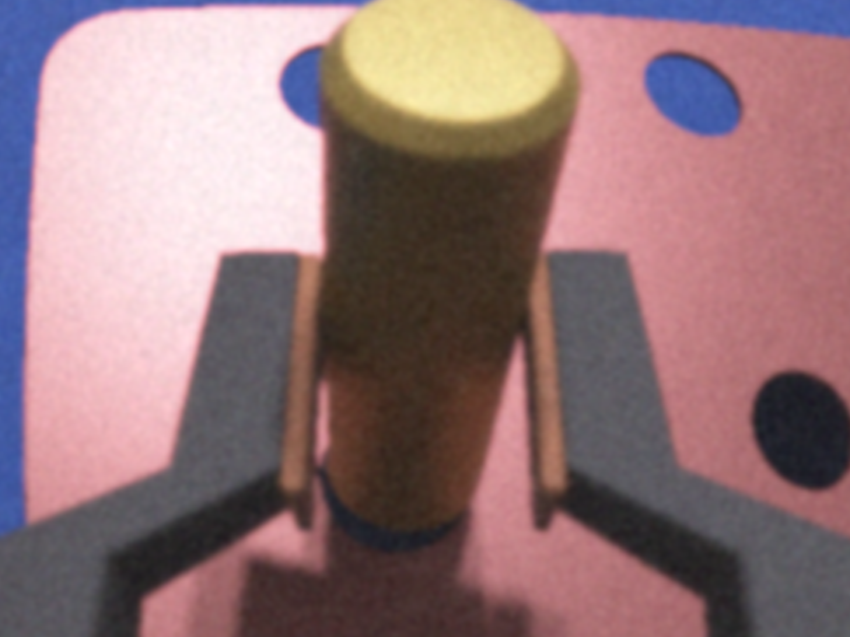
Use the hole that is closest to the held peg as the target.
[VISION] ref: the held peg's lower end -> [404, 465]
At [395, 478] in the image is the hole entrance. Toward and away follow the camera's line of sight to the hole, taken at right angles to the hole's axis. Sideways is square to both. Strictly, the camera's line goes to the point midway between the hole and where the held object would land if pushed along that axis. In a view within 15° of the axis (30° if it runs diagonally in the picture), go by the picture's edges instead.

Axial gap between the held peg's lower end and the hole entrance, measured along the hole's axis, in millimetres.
3.4 mm
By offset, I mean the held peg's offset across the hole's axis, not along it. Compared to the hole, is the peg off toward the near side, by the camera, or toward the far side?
Toward the far side, 1.1 mm.
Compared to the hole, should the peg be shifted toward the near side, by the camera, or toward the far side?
Toward the near side, 1.1 mm.
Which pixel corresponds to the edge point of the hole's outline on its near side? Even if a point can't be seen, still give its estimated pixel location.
[357, 542]
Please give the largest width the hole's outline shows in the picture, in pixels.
154 px
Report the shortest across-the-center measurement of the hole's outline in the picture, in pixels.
144 px
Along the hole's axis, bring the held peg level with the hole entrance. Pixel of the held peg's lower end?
[400, 472]
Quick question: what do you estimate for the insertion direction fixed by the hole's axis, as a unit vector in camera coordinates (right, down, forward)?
[-0.19, 0.45, 0.88]
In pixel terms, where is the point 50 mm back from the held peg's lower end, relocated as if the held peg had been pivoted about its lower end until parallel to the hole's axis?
[502, 296]
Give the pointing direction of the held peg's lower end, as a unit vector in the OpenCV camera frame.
[-0.07, 0.60, 0.80]
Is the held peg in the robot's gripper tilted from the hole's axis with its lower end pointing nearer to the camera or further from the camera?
Nearer
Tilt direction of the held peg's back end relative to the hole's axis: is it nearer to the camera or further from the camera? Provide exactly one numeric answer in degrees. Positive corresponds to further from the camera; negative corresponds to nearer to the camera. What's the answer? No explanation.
6
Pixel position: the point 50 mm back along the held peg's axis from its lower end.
[434, 213]
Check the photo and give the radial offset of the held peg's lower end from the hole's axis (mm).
1.1 mm
